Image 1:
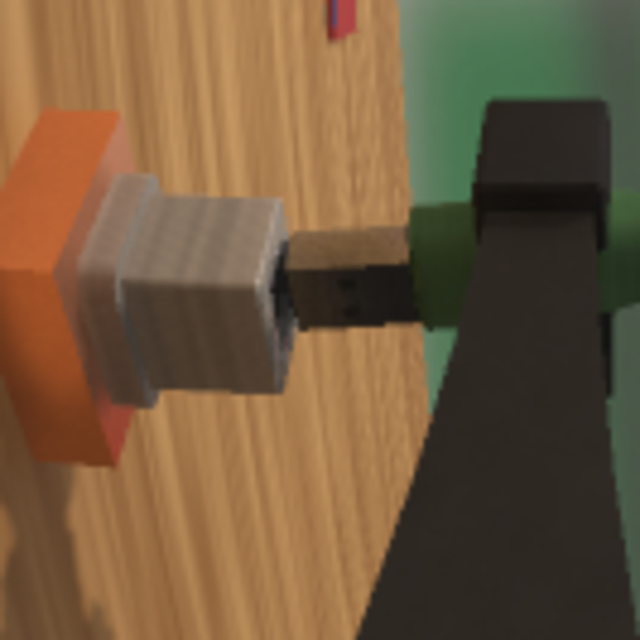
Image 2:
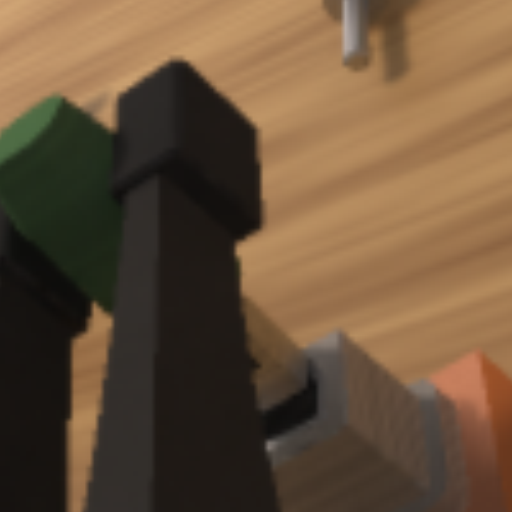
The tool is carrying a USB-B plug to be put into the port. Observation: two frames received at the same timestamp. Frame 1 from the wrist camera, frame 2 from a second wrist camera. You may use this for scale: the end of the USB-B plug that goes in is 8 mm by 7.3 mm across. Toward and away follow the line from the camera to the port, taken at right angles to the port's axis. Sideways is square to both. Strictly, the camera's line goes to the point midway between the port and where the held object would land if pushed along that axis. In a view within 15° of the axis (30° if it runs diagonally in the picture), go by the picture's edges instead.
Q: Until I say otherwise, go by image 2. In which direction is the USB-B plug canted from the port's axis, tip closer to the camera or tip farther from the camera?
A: Closer

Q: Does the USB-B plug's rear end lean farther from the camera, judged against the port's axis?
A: Yes

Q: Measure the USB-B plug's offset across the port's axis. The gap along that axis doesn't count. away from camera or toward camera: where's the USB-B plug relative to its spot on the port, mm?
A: away from camera, 2.5 mm

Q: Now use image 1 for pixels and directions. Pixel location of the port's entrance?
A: (282, 296)

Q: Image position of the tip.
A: (291, 277)

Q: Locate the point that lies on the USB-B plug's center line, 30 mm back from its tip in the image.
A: (599, 250)

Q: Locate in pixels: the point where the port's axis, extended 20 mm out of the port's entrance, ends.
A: (491, 297)

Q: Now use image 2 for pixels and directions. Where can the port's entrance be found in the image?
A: (281, 407)

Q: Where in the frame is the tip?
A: (277, 383)

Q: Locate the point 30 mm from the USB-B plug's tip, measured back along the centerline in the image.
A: (66, 180)

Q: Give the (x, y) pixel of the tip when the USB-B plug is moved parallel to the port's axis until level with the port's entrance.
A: (281, 386)

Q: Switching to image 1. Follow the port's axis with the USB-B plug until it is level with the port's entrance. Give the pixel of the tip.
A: (286, 277)

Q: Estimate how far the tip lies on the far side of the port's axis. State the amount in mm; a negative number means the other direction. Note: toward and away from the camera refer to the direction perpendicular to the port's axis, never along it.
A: 2.2

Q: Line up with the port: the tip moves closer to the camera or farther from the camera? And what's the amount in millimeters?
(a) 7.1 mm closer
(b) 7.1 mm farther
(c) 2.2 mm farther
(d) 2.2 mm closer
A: d
